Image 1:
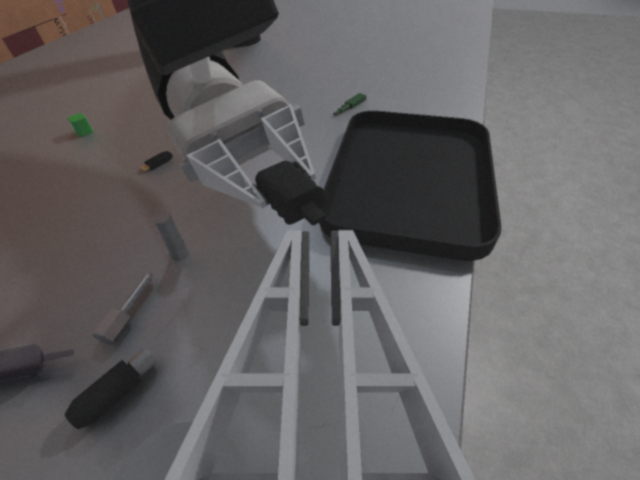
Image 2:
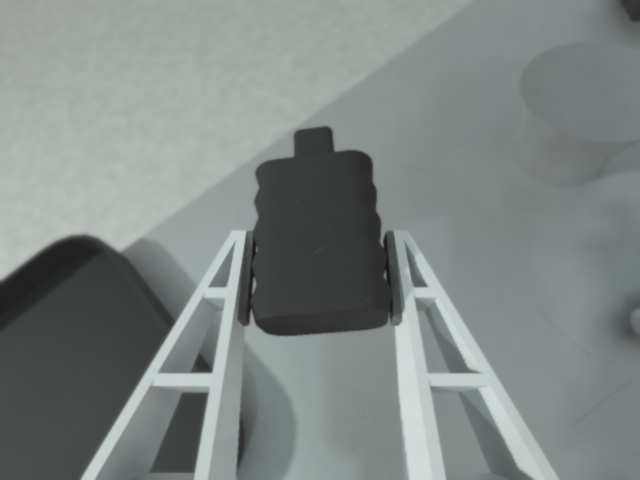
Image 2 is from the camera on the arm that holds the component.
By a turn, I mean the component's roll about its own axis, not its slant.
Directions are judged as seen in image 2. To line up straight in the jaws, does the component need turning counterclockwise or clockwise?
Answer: clockwise
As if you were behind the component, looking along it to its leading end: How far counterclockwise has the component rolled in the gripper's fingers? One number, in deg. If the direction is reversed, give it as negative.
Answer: +7
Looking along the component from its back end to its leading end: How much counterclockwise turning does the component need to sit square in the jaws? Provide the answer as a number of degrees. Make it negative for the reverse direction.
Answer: -7
